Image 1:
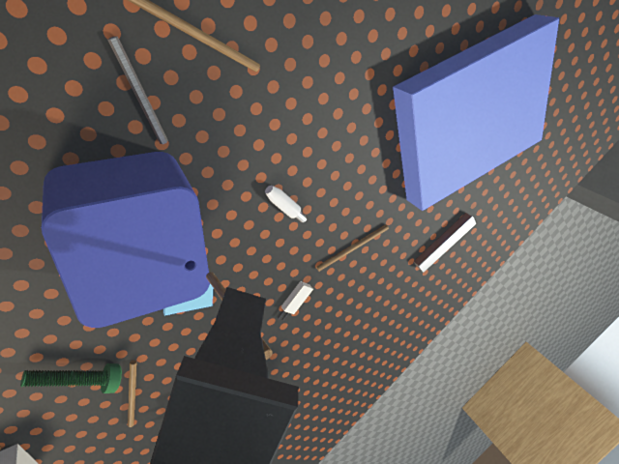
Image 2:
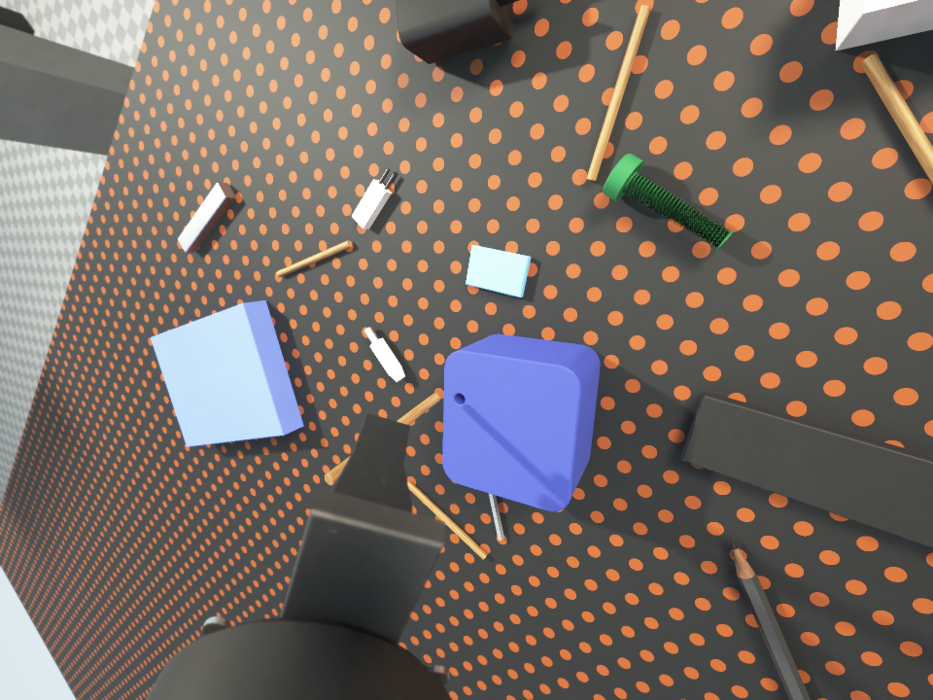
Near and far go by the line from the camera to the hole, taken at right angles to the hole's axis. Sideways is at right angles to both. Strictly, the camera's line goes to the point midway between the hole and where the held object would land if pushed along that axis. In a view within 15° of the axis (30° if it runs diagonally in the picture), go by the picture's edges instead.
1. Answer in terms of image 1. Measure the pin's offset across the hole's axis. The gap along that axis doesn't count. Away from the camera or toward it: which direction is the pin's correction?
Toward the camera.
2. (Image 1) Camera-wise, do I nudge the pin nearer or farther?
nearer
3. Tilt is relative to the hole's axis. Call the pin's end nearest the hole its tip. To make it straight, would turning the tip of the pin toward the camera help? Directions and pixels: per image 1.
Yes
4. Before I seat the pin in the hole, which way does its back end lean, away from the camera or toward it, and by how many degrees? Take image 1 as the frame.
Toward the camera, by 8 degrees.
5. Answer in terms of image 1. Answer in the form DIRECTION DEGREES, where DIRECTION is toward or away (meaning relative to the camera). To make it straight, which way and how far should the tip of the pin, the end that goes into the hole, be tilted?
toward 8
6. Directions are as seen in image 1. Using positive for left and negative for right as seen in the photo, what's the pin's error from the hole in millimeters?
-7 mm
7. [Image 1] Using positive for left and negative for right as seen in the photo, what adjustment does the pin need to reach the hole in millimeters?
+7 mm
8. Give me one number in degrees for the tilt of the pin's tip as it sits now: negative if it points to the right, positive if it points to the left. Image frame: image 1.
+5°
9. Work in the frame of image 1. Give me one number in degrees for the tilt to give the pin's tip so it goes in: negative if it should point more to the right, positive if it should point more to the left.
-5°
